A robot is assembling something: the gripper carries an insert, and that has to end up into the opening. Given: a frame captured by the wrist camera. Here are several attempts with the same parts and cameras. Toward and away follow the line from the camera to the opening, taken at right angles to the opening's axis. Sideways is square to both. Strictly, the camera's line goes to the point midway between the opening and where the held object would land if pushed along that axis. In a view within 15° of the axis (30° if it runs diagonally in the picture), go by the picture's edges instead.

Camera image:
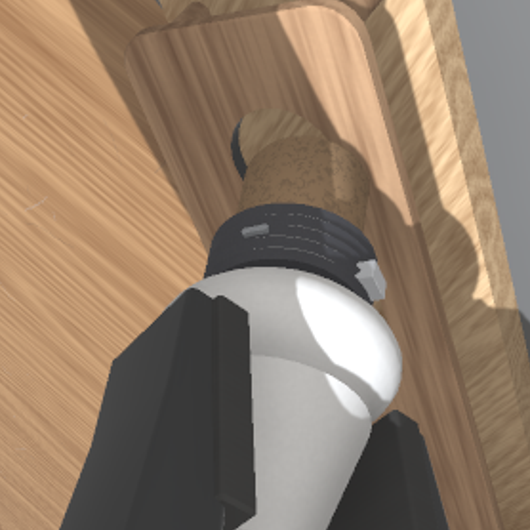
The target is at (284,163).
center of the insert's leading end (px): (307,181)
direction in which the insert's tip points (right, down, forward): [0.19, -0.85, 0.48]
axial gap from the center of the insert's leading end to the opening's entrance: 4 mm

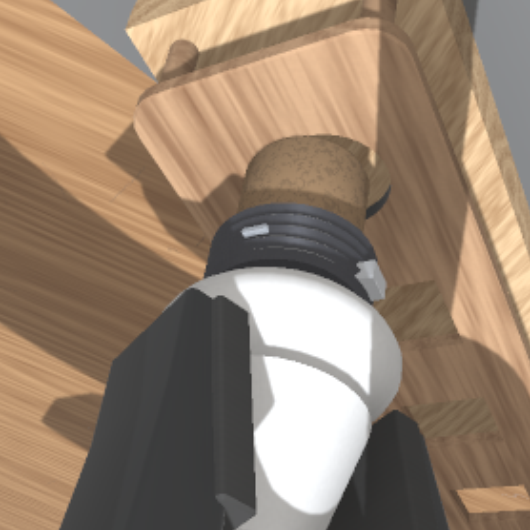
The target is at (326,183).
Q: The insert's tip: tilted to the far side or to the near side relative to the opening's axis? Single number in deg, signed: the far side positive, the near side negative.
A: 0.0
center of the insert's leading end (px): (307,181)
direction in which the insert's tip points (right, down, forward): [0.19, -0.85, 0.48]
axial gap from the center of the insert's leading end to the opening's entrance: 0 mm

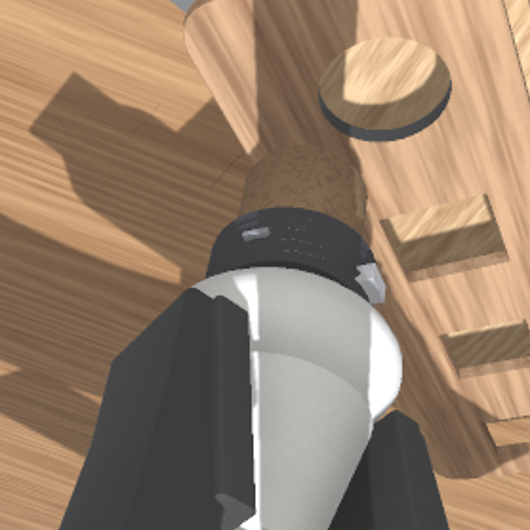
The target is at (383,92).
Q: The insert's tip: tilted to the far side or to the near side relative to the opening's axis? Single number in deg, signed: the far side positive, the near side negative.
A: 3.7
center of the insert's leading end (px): (305,191)
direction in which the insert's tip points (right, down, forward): [0.19, -0.83, 0.52]
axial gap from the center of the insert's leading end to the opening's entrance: 9 mm

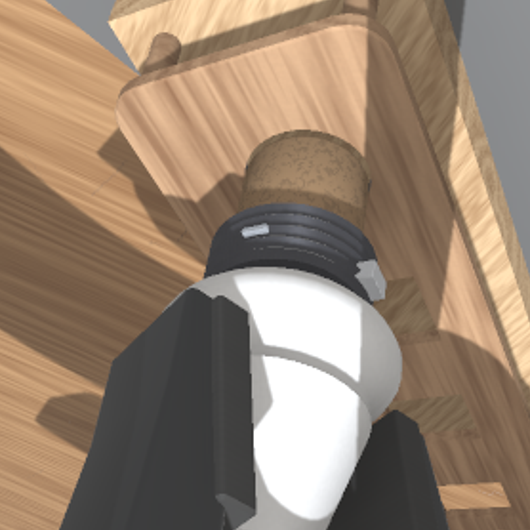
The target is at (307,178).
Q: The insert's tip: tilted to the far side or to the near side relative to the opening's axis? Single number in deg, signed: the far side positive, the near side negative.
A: 0.0
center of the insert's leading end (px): (307,181)
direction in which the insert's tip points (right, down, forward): [0.19, -0.85, 0.48]
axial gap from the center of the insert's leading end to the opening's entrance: 1 mm

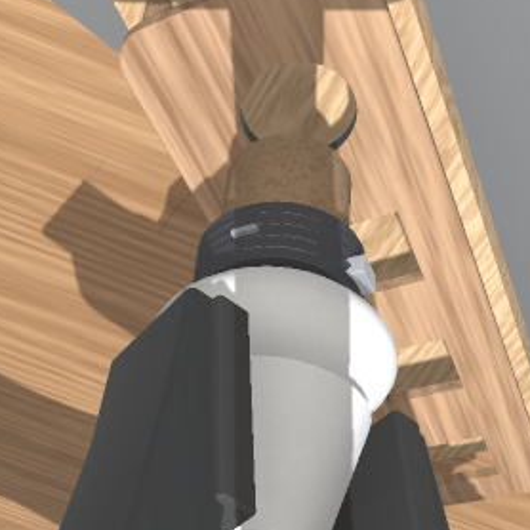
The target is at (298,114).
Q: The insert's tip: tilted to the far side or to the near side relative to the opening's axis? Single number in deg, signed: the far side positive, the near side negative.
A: -6.4
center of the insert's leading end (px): (288,179)
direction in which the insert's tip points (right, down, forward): [0.13, -0.86, 0.49]
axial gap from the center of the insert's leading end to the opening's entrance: 21 mm

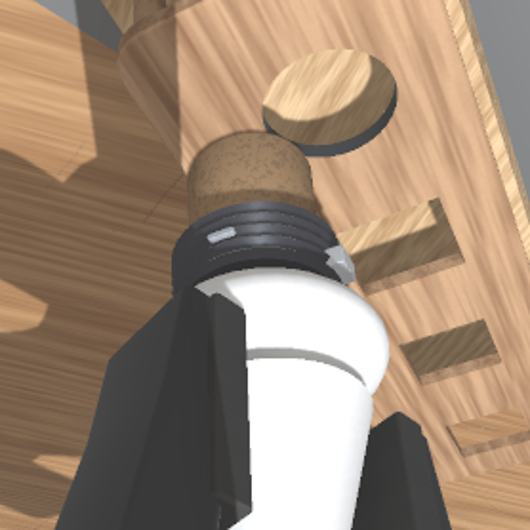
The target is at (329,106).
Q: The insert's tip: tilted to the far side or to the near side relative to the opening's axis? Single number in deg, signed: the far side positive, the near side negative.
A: -1.1
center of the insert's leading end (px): (248,176)
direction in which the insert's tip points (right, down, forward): [-0.02, -0.87, 0.49]
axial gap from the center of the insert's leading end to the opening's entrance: 1 mm

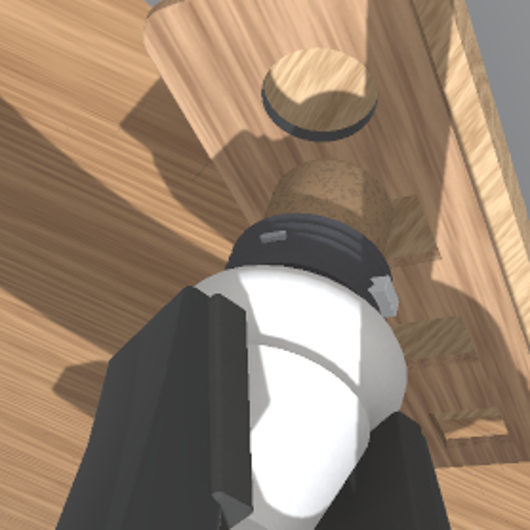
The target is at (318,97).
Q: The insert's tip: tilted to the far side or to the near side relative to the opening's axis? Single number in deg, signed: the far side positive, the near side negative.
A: 5.7
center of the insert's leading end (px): (332,207)
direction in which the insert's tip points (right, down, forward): [0.30, -0.78, 0.55]
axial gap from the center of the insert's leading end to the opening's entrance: 24 mm

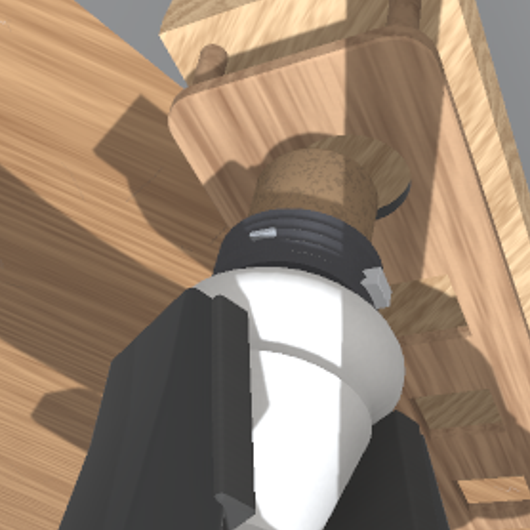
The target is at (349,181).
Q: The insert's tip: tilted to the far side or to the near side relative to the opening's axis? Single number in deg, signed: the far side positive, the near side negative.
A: 2.4
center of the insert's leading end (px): (317,194)
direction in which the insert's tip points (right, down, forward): [0.23, -0.82, 0.53]
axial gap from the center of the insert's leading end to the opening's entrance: 8 mm
